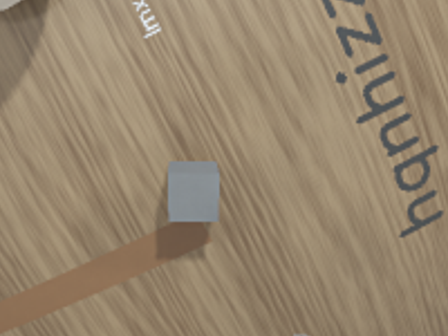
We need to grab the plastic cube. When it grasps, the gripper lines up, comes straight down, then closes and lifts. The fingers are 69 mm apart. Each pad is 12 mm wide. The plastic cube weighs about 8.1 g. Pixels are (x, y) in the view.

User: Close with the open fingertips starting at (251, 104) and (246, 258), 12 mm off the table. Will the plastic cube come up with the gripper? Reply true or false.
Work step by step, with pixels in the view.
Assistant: Way in: clear.
Between the pads: nothing. They close 8 mm to the side of it.
Answer: false
